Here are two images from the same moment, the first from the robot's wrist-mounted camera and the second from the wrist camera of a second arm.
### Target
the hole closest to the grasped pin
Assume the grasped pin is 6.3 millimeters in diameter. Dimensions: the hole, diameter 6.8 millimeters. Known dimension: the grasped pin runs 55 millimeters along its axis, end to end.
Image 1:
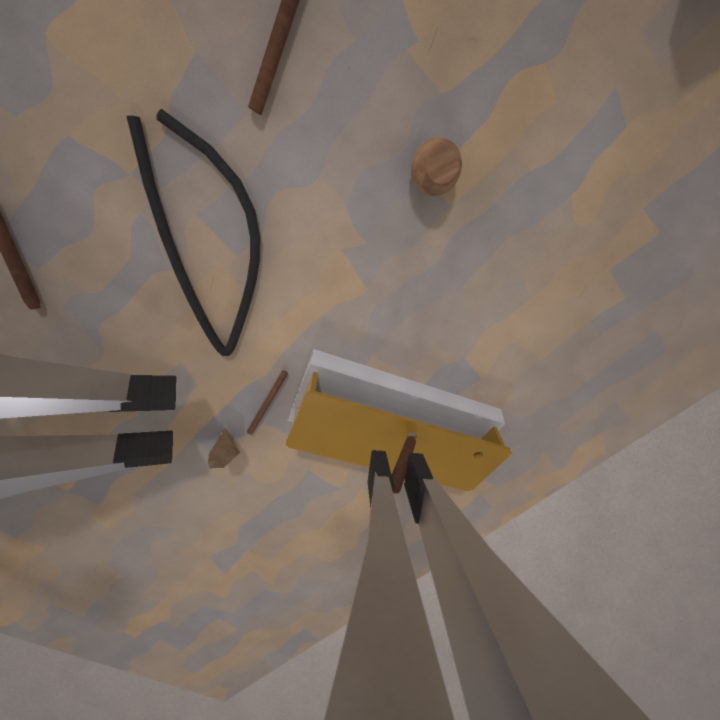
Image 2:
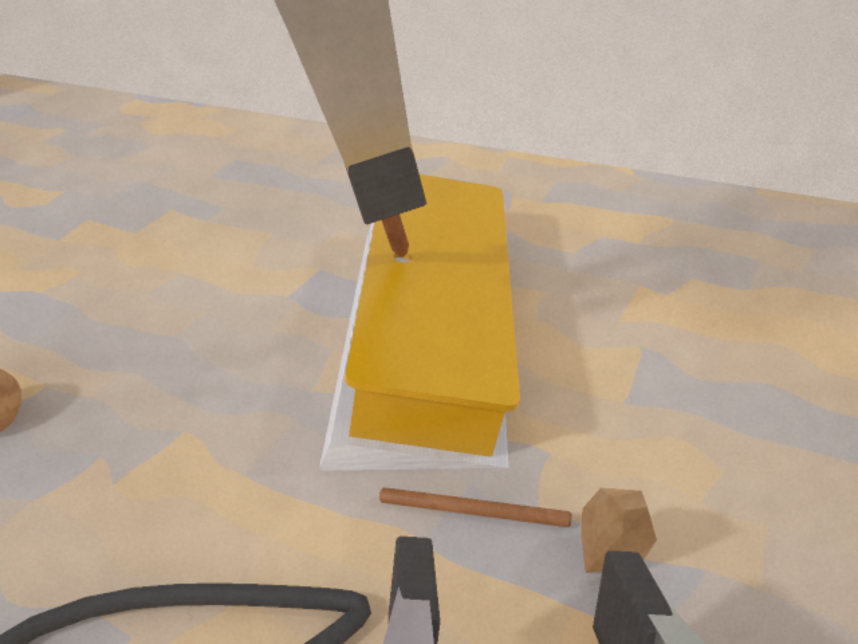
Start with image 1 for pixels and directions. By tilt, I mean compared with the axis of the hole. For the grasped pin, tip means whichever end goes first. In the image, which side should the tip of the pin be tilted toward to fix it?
Left

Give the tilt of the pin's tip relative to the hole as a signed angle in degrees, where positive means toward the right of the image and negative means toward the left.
+12°

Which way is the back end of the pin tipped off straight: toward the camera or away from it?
The back end is tipped toward the camera.

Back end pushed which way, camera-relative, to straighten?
Away from the camera.

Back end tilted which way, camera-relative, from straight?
Toward the camera.
